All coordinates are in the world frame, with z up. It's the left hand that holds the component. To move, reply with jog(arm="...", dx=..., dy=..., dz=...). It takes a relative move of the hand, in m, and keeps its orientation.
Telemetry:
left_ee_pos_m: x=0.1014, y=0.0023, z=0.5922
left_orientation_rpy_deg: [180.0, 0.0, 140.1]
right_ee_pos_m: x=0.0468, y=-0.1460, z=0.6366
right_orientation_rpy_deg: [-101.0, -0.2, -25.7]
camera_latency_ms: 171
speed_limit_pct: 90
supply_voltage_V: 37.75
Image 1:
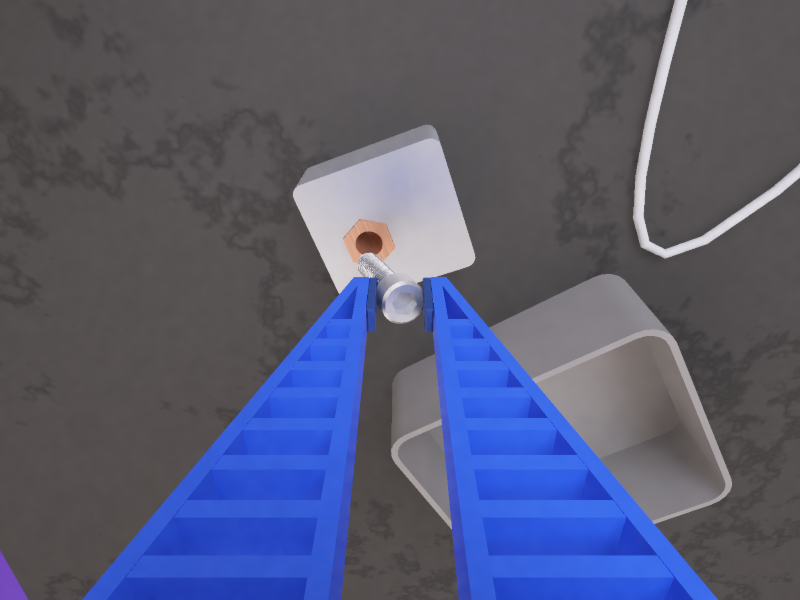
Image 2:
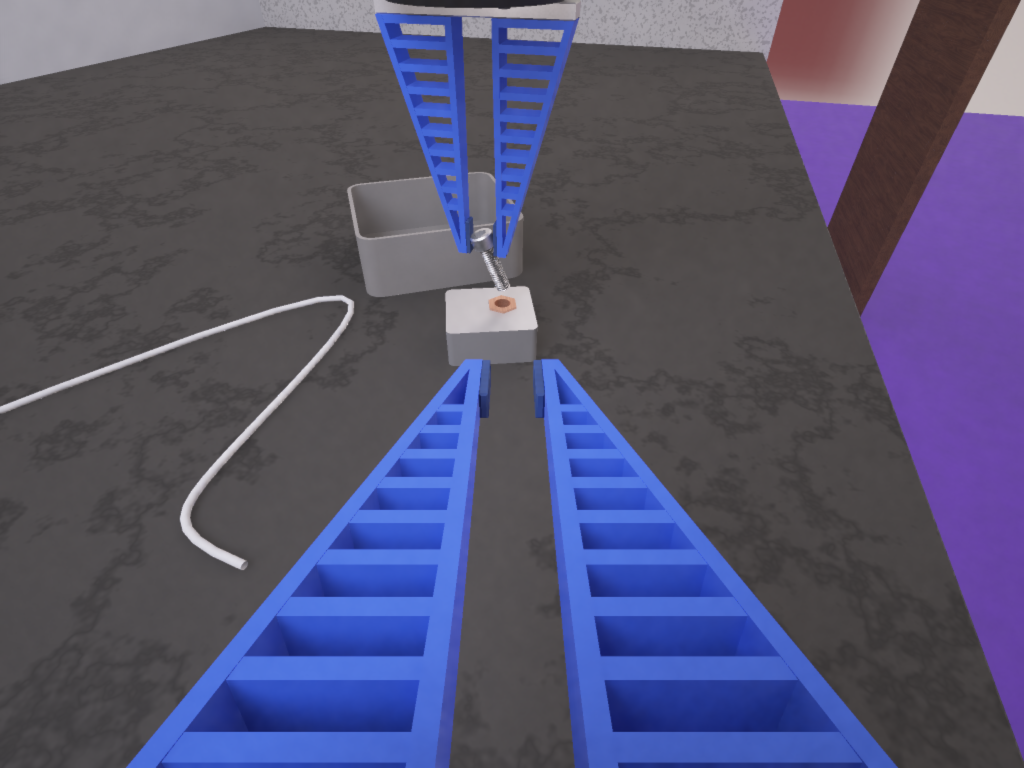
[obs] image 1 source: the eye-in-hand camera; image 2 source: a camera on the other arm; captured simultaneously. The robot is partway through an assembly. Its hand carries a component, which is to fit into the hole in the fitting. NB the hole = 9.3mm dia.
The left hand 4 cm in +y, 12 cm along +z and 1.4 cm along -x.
jog(arm="left", dx=-0.0140, dy=0.0400, dz=0.1200)

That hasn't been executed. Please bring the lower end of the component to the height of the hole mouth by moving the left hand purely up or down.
jog(arm="left", dx=0.0000, dy=0.0000, dz=-0.0082)
